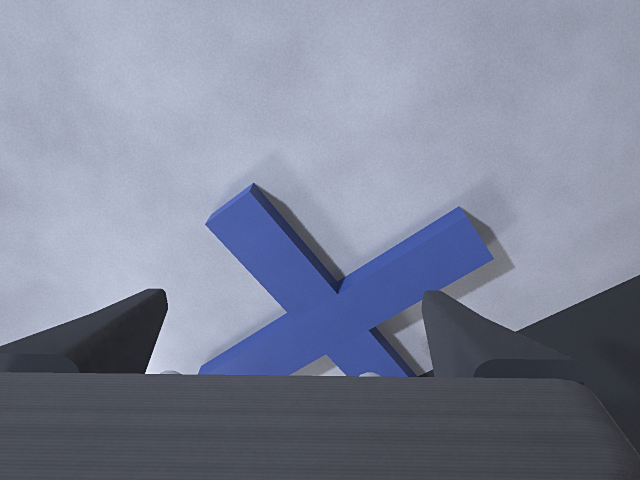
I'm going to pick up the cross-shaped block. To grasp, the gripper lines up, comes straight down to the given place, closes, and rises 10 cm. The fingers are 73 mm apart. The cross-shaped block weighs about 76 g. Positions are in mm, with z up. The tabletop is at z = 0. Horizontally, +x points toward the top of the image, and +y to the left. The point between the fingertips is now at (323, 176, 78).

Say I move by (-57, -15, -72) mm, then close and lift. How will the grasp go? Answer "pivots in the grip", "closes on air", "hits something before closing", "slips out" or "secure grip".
secure grip

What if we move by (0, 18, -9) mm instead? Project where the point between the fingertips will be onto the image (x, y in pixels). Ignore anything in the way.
(237, 281)

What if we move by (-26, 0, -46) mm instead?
(304, 288)

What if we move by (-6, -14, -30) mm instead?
(339, 266)

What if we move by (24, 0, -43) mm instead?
(301, 173)

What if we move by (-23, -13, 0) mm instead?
(337, 362)

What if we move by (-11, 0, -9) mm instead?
(296, 313)

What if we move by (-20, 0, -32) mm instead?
(301, 297)

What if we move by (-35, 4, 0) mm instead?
(285, 390)
